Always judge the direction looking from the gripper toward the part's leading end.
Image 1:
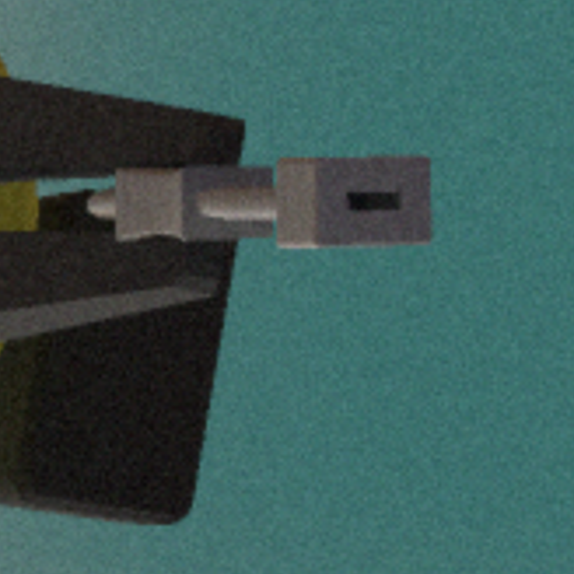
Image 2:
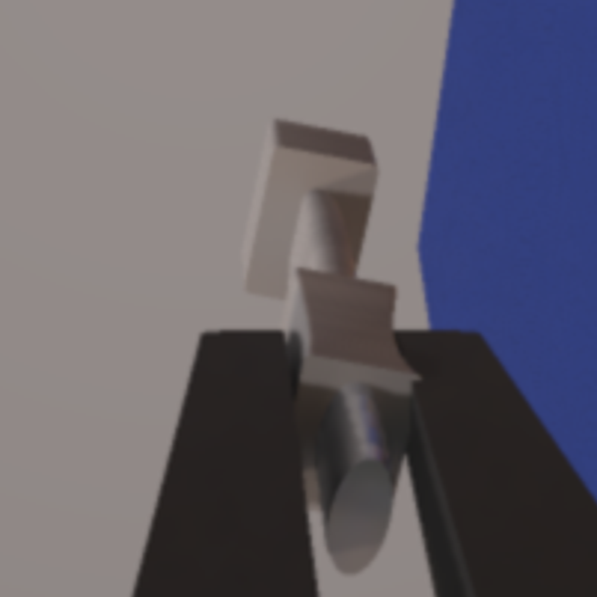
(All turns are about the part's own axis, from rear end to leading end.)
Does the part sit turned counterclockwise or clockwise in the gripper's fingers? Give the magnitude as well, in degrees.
11° clockwise

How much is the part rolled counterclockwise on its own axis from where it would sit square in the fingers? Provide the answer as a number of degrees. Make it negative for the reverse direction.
-11
